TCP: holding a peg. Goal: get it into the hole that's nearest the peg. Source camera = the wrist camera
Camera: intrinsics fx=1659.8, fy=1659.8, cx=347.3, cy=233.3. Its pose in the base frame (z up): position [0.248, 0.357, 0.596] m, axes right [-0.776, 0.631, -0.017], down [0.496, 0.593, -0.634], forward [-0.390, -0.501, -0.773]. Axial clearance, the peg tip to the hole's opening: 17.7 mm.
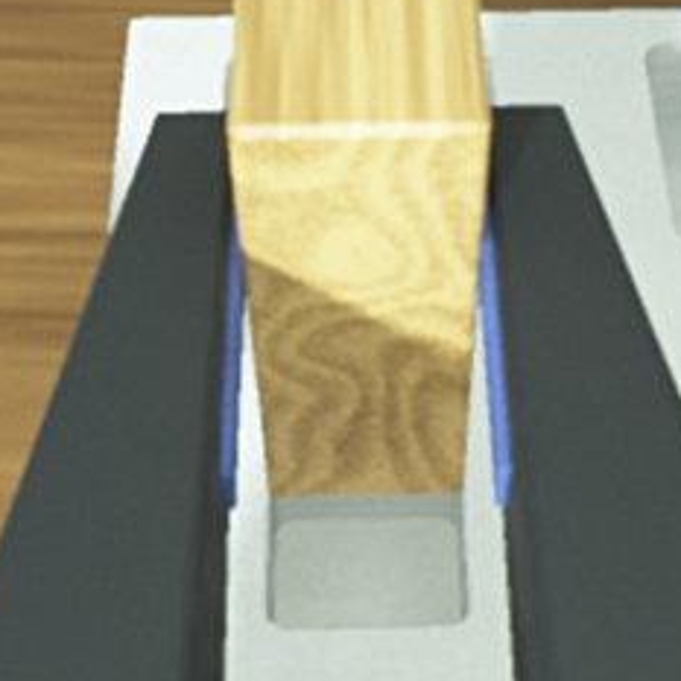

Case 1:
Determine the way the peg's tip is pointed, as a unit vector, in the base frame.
[0.00, 0.00, -1.00]

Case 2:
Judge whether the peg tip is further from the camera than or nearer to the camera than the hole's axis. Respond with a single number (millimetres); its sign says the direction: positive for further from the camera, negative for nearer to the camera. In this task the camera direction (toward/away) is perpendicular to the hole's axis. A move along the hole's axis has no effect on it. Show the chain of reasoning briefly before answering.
Tip at (364, 414), hole at (366, 533)
Gap along the axis ≈ 17.7 mm
Pushed straight in, it lands at (366, 526)
Its miss has a component of 8.0 px further from the camera
Scale that way ≈ 10.13 px/mm
Offset = 8.0 / 10.13 = 0.8 mm
So: 0.8

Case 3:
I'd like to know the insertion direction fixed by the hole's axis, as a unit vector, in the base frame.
[0.00, 0.00, -1.00]

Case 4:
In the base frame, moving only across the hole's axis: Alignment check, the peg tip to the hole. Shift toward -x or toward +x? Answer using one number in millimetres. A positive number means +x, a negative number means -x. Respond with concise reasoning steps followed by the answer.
Move to the right ≈ 0.0 mm, along [-0.78, 0.62, 0.00]
Move further from the camera ≈ -0.8 mm, along [-0.62, -0.78, 0.00]
x: 0.0 × -0.78 + -0.8 × -0.62 = 0.5 mm
So: 0.5

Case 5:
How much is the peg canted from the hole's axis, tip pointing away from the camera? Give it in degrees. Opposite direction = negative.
0

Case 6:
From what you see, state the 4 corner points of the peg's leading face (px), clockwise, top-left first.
(277, 343), (449, 340), (458, 491), (273, 494)

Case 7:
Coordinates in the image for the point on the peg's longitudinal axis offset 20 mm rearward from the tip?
(361, 257)

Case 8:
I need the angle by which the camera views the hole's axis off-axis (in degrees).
29°

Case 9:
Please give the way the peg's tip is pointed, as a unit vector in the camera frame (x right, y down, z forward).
[0.02, 0.63, 0.77]

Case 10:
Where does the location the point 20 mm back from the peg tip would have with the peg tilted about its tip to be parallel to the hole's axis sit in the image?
(361, 257)
